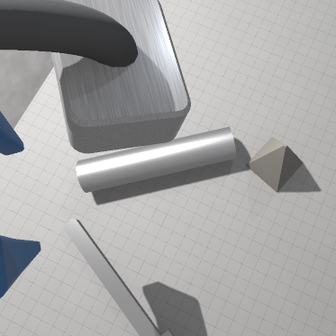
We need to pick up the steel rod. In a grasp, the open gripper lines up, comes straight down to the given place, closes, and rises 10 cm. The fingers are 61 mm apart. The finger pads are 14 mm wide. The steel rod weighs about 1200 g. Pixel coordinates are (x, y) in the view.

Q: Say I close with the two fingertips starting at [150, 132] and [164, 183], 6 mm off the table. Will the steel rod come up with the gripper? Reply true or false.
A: true
